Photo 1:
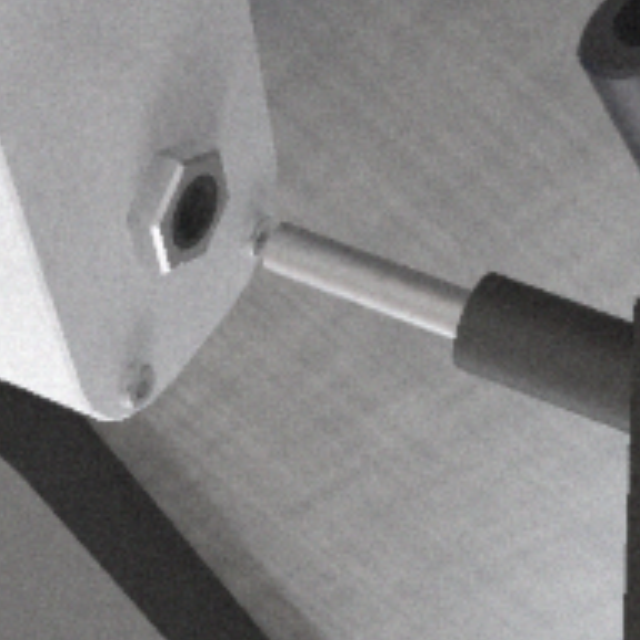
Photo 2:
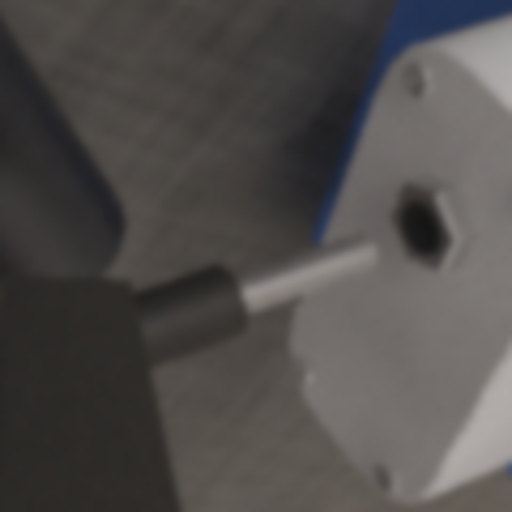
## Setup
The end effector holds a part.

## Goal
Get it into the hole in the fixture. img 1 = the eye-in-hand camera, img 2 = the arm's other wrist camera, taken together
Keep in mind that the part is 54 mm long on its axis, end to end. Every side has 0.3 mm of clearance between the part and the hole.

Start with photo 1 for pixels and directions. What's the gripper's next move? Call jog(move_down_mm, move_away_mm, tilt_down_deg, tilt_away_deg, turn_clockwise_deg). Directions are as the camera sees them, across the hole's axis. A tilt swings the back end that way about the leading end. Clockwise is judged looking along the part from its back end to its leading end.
jog(-0.2, 0.1, 0, 0, 0)
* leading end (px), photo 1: [270, 243]
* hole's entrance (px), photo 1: [195, 212]
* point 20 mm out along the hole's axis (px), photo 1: [418, 296]
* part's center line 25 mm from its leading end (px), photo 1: [561, 352]
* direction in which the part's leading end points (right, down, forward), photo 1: [-0.90, -0.33, 0.27]
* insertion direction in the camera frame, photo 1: [-0.90, -0.34, 0.28]
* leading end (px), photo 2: [369, 249]
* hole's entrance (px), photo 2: [421, 228]
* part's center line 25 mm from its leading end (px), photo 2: [167, 322]
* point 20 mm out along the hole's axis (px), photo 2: [266, 285]
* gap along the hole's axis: 7.1 mm
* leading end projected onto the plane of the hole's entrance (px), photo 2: [422, 230]
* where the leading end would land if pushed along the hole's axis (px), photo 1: [193, 214]

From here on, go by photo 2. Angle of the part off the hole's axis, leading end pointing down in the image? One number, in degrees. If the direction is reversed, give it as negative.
+0.4

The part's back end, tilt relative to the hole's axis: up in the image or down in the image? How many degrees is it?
up, 0.4°
